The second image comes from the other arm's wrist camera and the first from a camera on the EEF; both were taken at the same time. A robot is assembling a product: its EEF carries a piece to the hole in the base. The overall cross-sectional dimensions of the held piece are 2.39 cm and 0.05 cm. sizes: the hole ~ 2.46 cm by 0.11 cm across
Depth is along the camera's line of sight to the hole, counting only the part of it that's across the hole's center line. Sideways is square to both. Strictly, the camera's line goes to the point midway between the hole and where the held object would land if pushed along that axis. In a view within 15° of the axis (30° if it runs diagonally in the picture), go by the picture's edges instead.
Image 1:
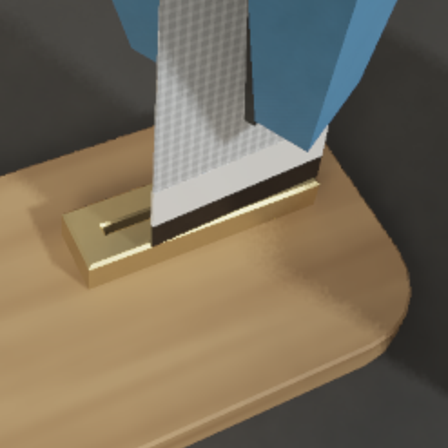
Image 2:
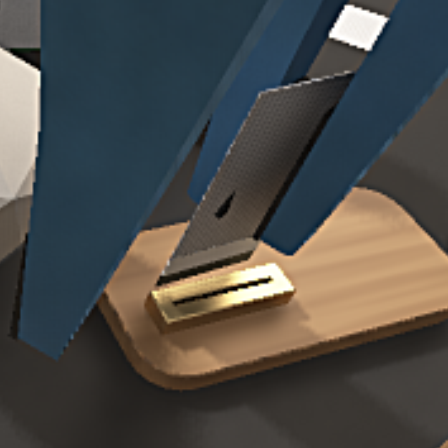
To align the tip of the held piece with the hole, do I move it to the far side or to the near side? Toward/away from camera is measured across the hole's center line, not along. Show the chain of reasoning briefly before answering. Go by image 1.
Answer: Image 1: bottom at (236, 209), hole at (194, 197)
Image 2: bottom at (202, 272), hole at (223, 290)
Let g be the gap along the axis, d the offset away from image 1's camera, and s the offset to the right in image 1
s ≈ 5.4 mm
In image 1 it looks -0.6 mm out along the axis: 0.57 g + 0.82 d - 0.03 s = -0.6
In image 2 it looks 1.6 mm out along the axis: 0.7 g - 0.69 d - 0.17 s = 1.6
Solving: g = 1.8 mm, d = -1.8 mm
Final answer: far side
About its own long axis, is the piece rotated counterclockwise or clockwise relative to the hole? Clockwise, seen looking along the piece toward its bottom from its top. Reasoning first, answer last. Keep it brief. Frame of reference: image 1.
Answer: Across its bottom, its midline runs from (154, 244) to (313, 176)
Matched to the hole, that would run from (152, 240) to (315, 180)
So it's rolled about 3° counterclockwise
Final answer: counterclockwise
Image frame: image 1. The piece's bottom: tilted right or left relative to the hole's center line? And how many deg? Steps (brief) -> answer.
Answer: Bottom at (236, 209)
10 mm back along its center line: (243, 155)
If it were straight, that would be at (247, 161)
The difference has a component of 4.7 px left
At about 8.64 px/mm, that's 4.7 / 8.64 = 0.5 mm
Its top leans asin(0.5 / 10) = 3° that way, so its bottom points right
Final answer: right, 3°
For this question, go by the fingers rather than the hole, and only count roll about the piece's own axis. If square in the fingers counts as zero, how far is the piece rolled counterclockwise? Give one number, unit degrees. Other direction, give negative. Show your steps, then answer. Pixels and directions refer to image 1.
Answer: Across its bottom, its midline runs from (154, 244) to (313, 176)
Square in the fingers, that would run from (183, 271) to (284, 153)
So it's rolled about 26° clockwise
Final answer: -26
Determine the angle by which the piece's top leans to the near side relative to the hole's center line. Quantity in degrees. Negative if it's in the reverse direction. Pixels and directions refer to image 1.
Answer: -4
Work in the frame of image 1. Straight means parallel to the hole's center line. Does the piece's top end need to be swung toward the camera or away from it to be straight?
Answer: The top end needs to be swung toward the camera.
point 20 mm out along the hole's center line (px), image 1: (211, 94)
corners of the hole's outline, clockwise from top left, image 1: (102, 226), (277, 163), (281, 170), (105, 233)
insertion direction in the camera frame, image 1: [-0.12, 0.62, 0.78]
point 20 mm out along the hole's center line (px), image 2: (257, 227)
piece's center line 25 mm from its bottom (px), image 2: (249, 197)
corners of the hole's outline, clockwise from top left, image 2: (172, 300), (270, 277), (273, 280), (175, 304)
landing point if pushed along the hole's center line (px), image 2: (199, 277)
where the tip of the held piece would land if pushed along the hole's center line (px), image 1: (234, 217)
